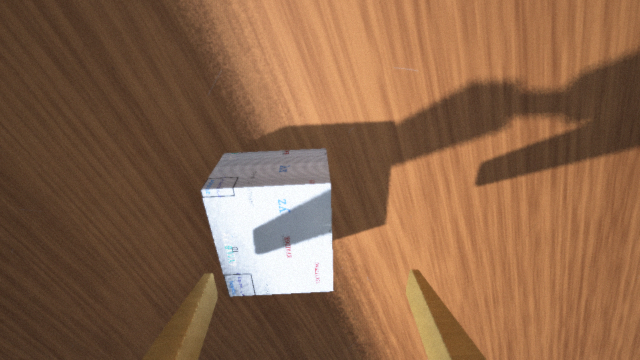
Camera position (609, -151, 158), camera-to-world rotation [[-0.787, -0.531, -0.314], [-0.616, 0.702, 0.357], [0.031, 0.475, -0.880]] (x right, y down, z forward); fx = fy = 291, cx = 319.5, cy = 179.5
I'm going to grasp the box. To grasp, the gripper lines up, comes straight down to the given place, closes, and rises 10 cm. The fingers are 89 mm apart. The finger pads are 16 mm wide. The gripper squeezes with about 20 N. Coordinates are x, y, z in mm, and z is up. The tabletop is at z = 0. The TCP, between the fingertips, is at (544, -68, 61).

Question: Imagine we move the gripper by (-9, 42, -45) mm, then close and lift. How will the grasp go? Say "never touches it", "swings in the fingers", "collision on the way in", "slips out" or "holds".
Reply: slips out
